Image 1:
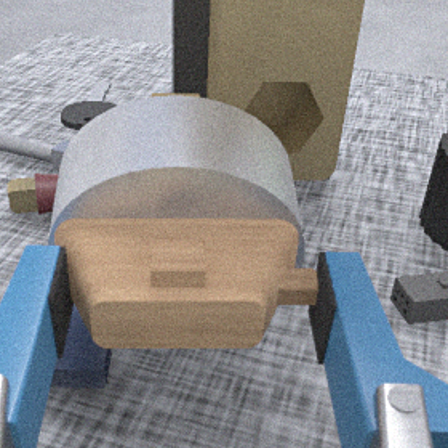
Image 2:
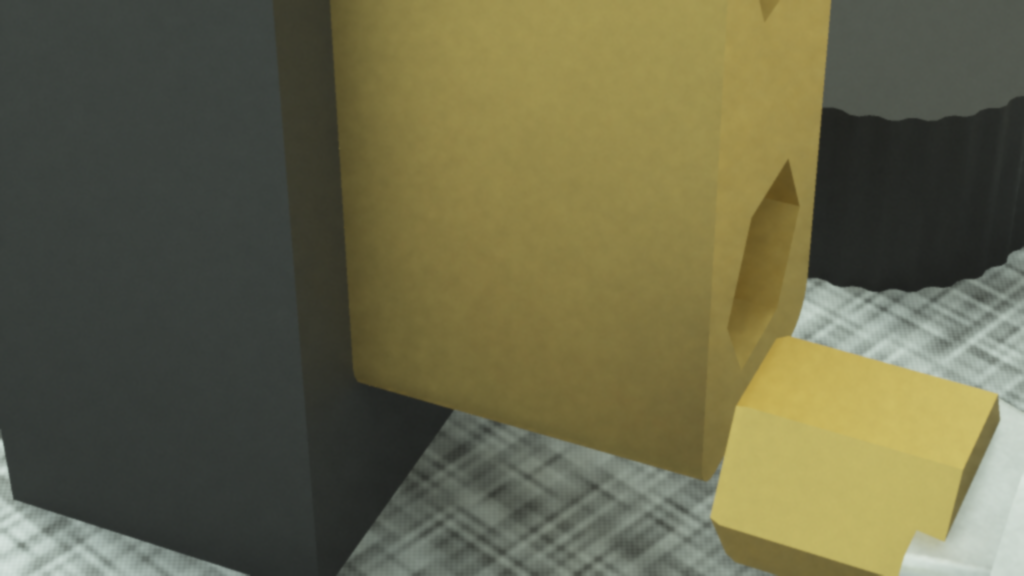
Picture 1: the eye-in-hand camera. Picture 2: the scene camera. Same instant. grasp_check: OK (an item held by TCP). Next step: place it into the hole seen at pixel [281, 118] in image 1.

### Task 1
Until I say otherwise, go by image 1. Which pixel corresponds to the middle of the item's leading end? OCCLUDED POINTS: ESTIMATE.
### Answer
(175, 129)

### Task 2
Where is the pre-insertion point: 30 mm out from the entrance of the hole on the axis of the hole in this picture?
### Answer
(298, 164)

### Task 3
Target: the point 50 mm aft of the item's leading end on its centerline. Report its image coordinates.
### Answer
(176, 221)

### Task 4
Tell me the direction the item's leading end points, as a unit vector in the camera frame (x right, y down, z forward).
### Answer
[-0.01, -0.59, 0.80]

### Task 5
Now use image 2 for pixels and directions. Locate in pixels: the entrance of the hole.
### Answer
(764, 265)

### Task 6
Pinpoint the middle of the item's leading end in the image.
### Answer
(750, 446)

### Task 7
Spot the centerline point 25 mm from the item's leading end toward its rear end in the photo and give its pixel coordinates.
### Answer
(975, 513)

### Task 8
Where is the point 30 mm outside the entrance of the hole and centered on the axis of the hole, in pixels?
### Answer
(1010, 327)

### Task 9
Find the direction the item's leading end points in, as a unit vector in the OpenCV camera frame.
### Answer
[-0.91, -0.26, 0.33]

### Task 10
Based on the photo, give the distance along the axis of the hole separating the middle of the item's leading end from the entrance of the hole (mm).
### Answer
10 mm

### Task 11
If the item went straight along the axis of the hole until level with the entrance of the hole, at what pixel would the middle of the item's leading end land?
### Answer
(666, 423)

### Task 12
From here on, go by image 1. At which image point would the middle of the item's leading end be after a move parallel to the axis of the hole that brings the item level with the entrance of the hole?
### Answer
(174, 115)

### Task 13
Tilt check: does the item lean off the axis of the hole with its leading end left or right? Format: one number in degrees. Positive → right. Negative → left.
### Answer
0.9

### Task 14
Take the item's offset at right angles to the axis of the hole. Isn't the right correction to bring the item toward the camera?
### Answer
No

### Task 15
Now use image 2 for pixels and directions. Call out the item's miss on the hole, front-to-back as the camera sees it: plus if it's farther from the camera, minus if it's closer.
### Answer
-26 mm

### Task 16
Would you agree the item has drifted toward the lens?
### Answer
Yes
